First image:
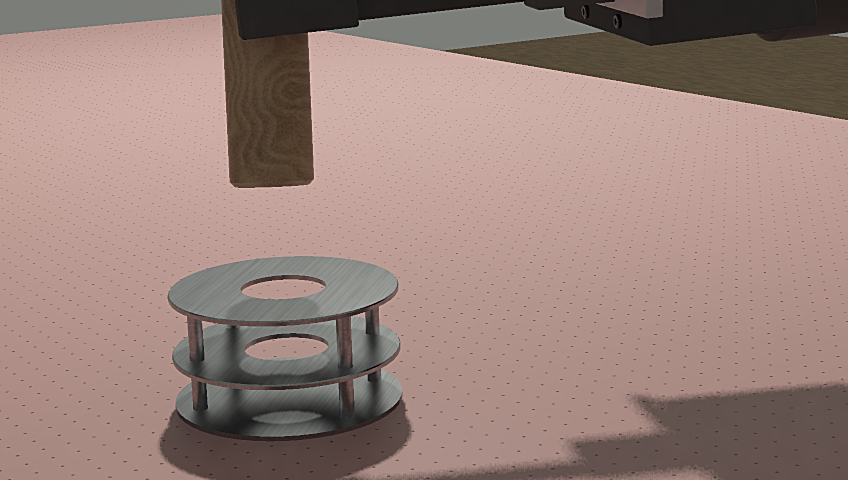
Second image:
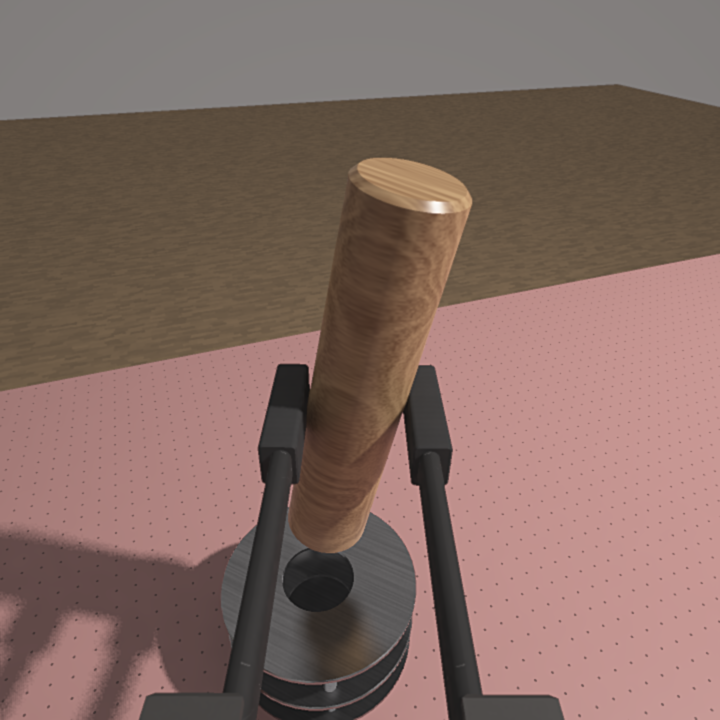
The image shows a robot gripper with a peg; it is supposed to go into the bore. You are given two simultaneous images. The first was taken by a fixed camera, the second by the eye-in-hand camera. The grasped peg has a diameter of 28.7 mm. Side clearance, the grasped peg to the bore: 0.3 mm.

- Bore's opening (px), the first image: x=283, y=286
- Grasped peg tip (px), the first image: x=272, y=185
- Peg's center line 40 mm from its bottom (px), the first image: x=267, y=67
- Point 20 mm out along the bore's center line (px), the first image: x=280, y=230
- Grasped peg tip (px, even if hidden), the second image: x=326, y=520
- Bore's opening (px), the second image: x=318, y=577
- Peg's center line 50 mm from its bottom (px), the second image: x=349, y=426
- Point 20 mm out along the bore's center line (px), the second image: x=316, y=547
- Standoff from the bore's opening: 35 mm
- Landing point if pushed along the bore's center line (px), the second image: x=328, y=574
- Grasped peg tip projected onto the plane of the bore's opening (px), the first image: x=277, y=284
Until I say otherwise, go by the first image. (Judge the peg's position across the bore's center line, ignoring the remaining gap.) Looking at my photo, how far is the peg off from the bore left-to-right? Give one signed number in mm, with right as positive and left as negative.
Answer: -2 mm
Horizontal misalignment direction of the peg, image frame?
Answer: left
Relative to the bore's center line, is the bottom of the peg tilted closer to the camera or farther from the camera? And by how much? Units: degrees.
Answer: Closer, 10°
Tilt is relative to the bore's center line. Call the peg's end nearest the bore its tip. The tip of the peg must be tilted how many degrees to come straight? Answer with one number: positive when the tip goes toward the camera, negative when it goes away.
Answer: -10°
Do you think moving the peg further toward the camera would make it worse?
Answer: No
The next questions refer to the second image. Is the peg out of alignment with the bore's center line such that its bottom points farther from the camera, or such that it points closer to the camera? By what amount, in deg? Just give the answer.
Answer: Farther, 3°
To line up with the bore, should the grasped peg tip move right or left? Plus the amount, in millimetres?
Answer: Left, 4 mm
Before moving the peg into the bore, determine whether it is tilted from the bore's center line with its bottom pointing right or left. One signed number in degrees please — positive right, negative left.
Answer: -10
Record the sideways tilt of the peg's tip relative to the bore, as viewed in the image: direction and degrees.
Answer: Left, 10°
